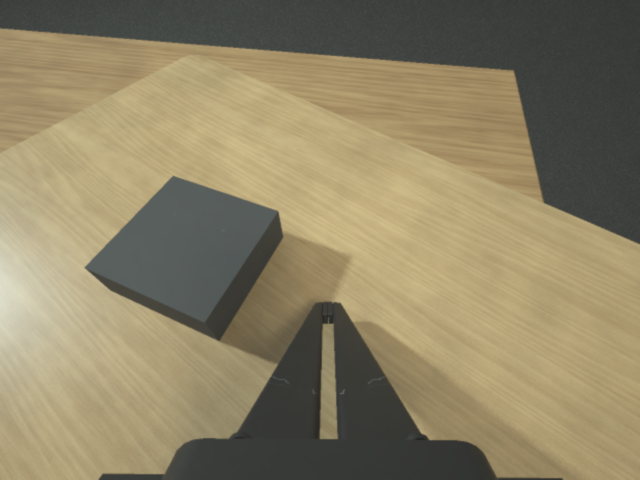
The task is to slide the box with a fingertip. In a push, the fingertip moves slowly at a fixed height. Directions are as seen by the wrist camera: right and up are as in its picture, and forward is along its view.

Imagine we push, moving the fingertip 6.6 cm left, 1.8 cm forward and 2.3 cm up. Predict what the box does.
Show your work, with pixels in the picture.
The push goes from (327, 306) to (211, 260).
In the picture, it goes mostly left.
The center of mass is at (194, 250). Projected to the push's height, it's at (196, 254).
The push's line passes through the center of mass.
Pushing left, through the center of mass, slides it with almost no turn.
Answer: It slides along with almost no turn.

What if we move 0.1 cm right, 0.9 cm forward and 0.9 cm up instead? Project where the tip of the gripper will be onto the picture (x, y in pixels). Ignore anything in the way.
(329, 285)

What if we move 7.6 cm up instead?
(327, 157)

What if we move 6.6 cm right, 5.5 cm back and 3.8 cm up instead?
(517, 229)
